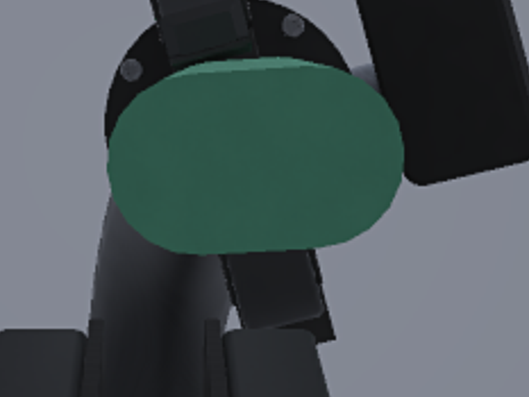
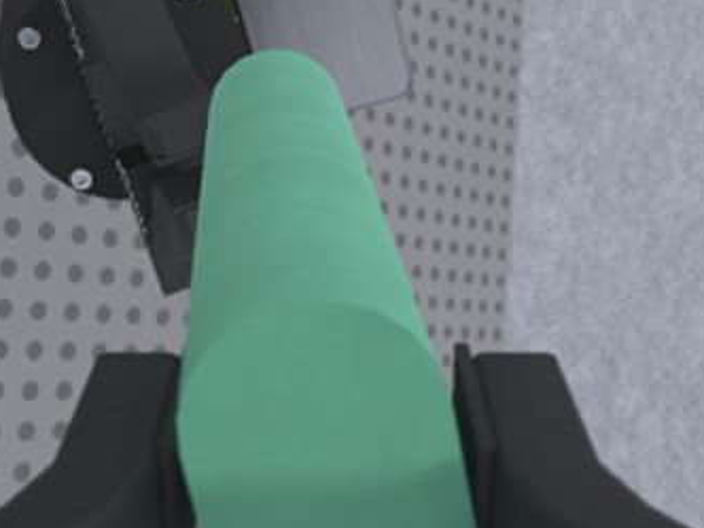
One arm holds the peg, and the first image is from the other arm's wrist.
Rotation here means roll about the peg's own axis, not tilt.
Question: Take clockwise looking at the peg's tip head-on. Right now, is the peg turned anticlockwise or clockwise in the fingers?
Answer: clockwise
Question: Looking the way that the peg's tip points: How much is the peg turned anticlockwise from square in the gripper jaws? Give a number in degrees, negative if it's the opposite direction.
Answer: 11
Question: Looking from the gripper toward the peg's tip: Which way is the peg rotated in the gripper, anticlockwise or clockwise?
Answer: anticlockwise
